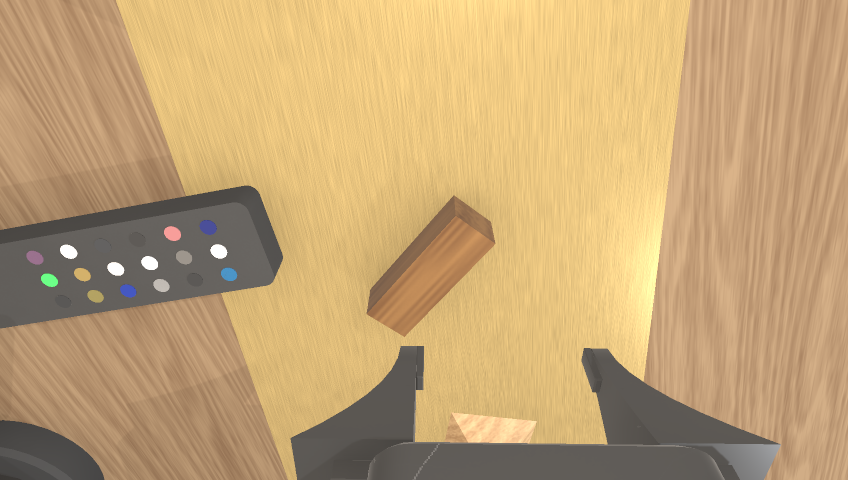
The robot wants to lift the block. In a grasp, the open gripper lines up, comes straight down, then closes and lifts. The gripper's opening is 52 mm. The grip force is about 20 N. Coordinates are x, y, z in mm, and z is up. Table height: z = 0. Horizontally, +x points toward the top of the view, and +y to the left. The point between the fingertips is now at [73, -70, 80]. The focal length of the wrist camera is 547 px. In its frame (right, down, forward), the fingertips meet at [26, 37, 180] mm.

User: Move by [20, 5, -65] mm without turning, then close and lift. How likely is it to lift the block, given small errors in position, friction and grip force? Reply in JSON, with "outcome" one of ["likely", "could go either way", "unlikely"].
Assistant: {"outcome": "unlikely"}

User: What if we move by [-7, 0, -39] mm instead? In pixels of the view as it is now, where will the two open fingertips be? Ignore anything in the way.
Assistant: [424, 298] and [556, 299]

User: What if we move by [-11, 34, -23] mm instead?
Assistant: [333, 331] and [472, 333]

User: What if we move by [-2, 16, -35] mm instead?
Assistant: [382, 294] and [516, 296]

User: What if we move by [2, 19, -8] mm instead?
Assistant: [369, 329] and [522, 331]

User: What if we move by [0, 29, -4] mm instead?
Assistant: [336, 343] and [491, 345]

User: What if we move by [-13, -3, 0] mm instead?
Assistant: [433, 380] and [586, 382]
